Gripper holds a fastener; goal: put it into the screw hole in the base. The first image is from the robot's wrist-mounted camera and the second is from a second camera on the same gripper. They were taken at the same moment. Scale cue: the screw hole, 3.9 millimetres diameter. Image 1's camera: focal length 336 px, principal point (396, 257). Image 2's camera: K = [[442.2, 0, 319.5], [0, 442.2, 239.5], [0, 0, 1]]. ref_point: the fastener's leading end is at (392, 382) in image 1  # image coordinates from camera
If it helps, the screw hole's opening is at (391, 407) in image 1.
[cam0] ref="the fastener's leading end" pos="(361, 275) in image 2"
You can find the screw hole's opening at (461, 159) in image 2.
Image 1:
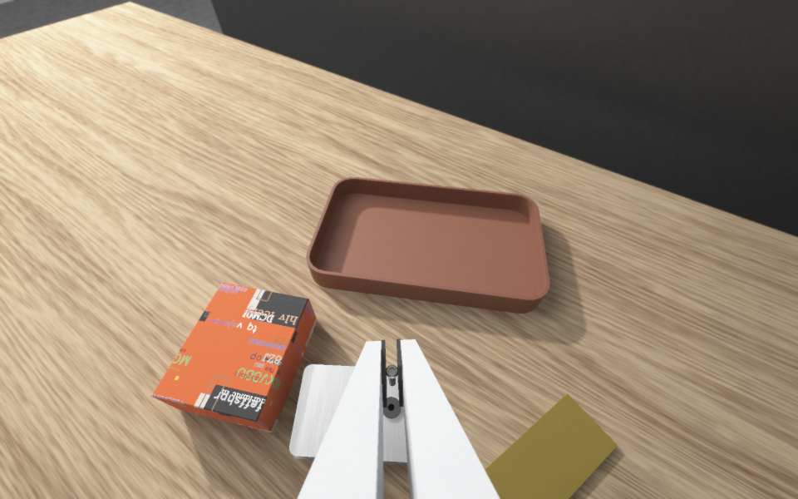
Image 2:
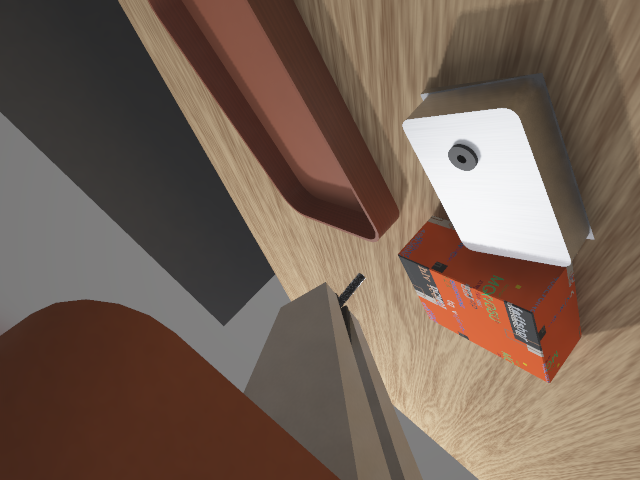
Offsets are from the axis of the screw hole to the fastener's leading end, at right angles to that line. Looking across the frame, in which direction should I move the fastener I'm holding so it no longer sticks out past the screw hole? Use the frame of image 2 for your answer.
To the right.
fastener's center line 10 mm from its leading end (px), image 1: (392, 377)
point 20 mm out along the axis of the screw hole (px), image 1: (390, 400)
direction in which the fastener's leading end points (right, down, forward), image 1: [0.00, 0.54, 0.84]
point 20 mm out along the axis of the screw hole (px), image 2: (432, 194)
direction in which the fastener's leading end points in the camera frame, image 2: [0.63, -0.70, 0.34]
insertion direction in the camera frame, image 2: [0.63, -0.70, 0.34]
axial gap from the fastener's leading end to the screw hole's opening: 61.2 mm
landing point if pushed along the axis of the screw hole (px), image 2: (460, 156)
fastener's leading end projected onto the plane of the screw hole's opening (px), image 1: (393, 407)
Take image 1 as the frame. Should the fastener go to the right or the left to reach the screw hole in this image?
The left
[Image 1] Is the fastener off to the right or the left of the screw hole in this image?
The right
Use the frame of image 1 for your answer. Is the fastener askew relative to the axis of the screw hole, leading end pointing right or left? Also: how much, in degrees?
0°
